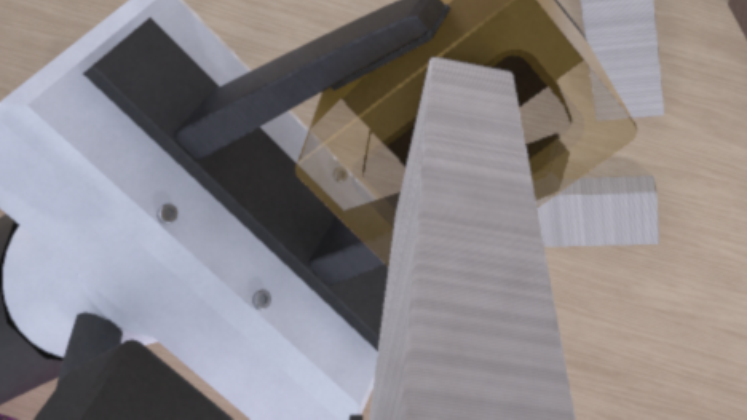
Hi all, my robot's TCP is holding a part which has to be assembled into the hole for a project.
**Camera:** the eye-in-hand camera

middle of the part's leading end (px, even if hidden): (452, 144)
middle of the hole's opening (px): (467, 151)
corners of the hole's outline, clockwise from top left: (354, 174), (517, 52), (580, 128), (421, 243)
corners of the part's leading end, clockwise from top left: (434, 59), (507, 73), (468, 223), (400, 211)
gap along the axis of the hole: 0.8 mm
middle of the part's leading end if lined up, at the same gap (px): (467, 153)
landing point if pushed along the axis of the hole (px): (452, 142)

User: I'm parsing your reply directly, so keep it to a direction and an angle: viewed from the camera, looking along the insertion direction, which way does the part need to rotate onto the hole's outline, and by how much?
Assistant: clockwise 39°

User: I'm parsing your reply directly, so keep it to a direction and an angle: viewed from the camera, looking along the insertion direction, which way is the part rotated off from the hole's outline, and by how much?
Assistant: counterclockwise 39°

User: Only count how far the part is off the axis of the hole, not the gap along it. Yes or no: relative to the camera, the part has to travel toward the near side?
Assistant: No

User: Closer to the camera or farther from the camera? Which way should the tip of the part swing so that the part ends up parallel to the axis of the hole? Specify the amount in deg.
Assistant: 1° farther

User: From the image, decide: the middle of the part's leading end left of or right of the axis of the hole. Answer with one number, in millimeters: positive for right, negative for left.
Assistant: -2.8

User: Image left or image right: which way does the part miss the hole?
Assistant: Image left

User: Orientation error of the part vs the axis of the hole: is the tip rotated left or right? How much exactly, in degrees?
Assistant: 2° right

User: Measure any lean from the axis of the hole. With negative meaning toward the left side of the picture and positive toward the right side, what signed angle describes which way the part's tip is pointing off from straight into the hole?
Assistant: +2°

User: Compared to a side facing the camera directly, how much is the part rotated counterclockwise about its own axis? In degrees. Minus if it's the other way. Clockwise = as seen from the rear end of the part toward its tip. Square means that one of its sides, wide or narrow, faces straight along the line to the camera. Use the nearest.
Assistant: -12
